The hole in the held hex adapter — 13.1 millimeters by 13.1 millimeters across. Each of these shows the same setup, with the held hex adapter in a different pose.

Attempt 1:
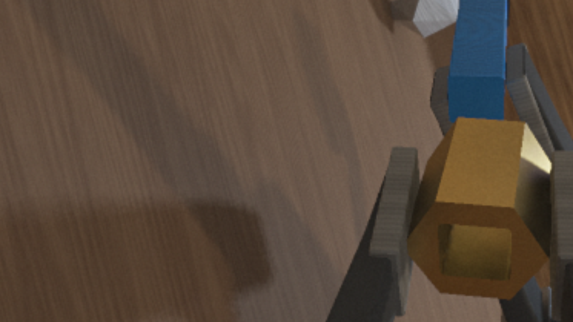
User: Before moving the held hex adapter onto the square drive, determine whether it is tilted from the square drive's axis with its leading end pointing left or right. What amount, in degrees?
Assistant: 5° right

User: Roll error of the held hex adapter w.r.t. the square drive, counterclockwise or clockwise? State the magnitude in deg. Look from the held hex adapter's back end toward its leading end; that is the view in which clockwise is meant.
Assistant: 0°

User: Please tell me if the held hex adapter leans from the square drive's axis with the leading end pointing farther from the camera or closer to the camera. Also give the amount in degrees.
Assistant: 0°

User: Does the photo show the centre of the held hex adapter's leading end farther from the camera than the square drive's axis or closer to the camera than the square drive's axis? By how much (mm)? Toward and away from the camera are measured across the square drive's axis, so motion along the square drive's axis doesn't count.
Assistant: 2.4 mm farther

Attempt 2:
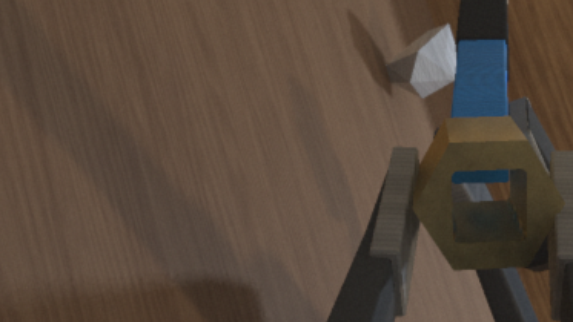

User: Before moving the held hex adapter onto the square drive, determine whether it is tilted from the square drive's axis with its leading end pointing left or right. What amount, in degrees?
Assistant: 5° left

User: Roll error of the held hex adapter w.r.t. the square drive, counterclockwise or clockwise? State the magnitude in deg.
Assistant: 2° clockwise

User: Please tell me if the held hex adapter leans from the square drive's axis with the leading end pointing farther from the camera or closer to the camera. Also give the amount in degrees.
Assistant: 21° farther

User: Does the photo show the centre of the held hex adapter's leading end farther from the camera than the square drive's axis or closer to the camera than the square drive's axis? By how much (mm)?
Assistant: 0.0 mm

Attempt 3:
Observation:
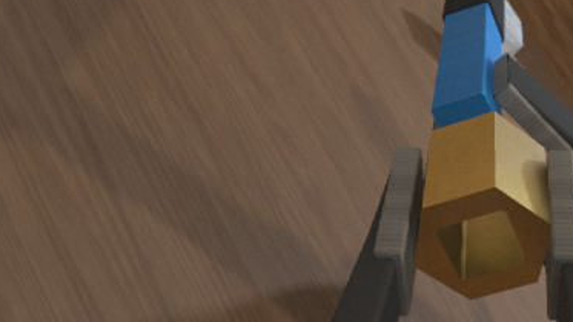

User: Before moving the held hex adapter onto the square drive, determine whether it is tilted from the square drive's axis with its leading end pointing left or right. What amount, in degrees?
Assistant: 1° left

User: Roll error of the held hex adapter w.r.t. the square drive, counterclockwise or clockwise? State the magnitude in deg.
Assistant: 0°

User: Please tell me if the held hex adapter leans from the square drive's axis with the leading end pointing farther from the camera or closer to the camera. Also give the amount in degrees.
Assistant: 3° farther

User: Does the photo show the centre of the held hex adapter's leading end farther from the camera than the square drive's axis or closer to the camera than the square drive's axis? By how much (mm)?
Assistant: 0.2 mm farther

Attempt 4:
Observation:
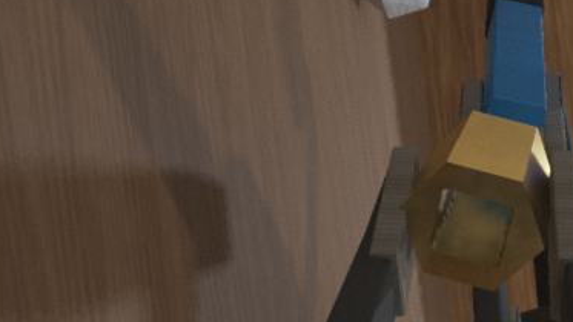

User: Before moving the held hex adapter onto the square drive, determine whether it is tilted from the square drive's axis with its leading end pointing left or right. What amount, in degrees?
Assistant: 7° right

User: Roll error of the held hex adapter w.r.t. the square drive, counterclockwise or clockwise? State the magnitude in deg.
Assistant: 1° counterclockwise

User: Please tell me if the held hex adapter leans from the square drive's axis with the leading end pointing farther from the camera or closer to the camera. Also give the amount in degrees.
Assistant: 15° farther

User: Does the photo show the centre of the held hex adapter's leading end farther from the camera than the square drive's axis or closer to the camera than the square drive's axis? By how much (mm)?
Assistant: 0.9 mm farther

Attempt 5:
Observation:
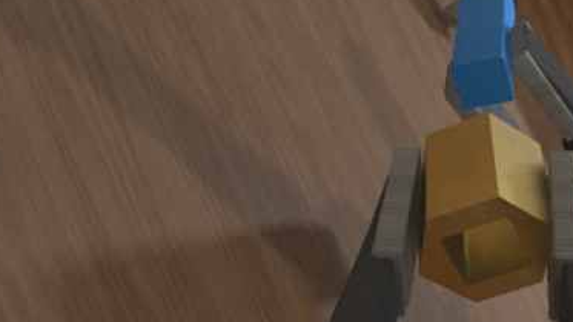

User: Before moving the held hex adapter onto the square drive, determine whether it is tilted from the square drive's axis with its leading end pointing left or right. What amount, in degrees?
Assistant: 6° left

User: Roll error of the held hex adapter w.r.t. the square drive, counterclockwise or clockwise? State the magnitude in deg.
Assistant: 8° counterclockwise

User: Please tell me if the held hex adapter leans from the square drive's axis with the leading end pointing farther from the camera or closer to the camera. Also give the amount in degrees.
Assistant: 2° farther

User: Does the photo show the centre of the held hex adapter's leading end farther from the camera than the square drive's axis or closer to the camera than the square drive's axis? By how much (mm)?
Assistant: 1.8 mm farther

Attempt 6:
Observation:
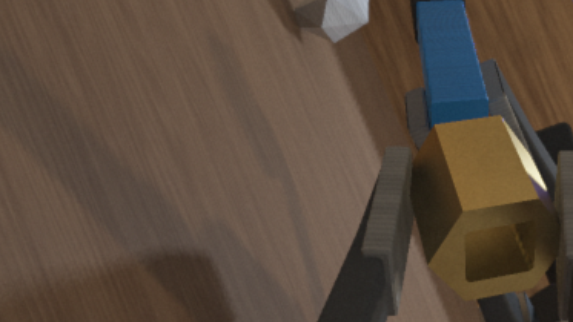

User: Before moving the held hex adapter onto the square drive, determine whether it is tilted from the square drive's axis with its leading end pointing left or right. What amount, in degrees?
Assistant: 6° left

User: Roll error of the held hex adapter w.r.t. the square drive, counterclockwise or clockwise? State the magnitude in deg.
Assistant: 0°

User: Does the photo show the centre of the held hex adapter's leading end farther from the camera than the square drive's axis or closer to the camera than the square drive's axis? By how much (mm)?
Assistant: 0.0 mm

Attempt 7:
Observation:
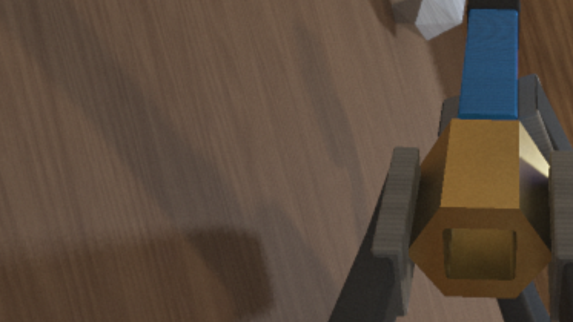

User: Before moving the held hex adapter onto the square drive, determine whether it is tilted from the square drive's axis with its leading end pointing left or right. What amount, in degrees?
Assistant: 0°

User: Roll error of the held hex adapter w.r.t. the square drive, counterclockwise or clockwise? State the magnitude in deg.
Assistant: 0°

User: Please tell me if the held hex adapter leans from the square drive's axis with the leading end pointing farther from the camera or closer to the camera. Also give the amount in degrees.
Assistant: 0°

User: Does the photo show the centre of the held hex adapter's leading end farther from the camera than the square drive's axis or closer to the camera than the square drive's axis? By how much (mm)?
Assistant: 0.0 mm

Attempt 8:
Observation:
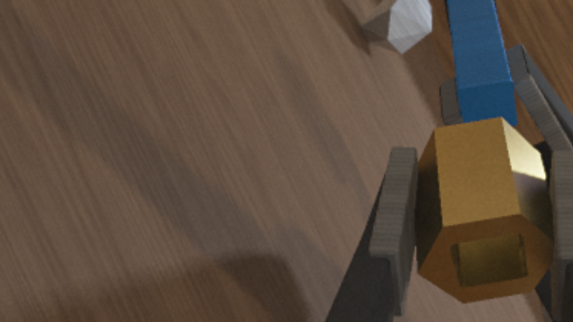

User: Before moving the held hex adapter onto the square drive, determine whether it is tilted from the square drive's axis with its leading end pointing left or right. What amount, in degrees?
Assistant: 0°

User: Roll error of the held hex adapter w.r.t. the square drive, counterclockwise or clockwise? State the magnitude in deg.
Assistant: 0°

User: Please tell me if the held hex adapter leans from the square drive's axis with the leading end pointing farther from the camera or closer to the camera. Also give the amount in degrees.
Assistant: 6° closer

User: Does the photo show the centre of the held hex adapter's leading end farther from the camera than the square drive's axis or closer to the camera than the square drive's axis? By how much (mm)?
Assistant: 1.2 mm closer
